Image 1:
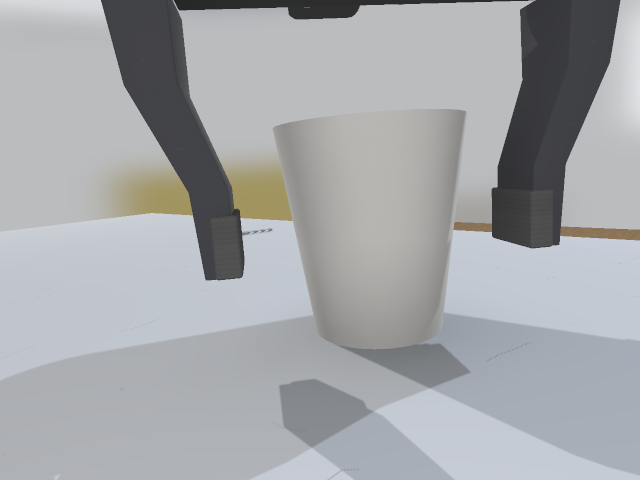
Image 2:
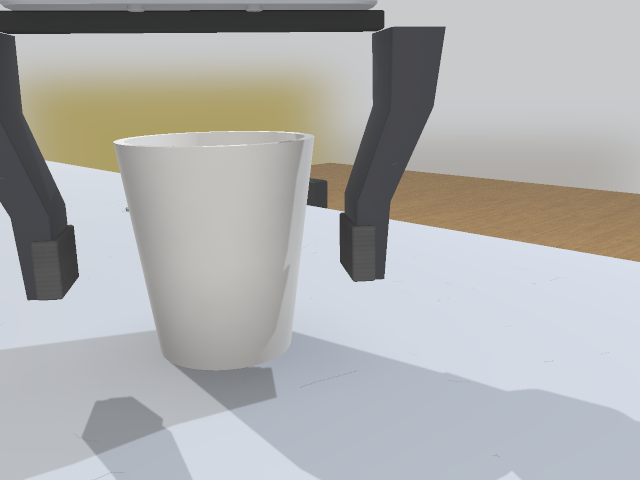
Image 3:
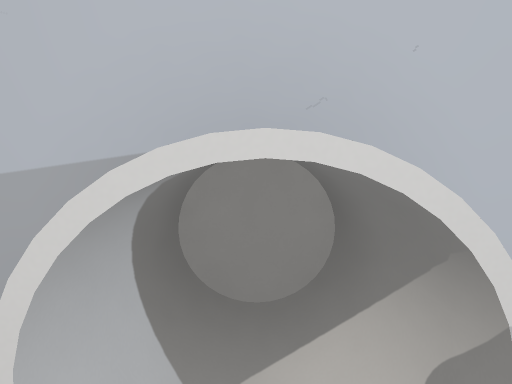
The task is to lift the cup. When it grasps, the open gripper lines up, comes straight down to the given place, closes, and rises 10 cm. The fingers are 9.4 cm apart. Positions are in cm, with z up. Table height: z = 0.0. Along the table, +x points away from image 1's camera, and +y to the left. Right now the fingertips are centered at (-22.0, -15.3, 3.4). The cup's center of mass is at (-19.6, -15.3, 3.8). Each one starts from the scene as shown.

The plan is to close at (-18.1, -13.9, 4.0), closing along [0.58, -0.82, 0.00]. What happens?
It's held firmly, and lifts cleanly.

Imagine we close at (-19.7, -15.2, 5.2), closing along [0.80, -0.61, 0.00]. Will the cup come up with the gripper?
Yes.

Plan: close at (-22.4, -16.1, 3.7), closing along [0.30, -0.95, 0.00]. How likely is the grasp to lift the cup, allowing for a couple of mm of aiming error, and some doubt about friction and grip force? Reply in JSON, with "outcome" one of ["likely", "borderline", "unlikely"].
{"outcome": "borderline"}
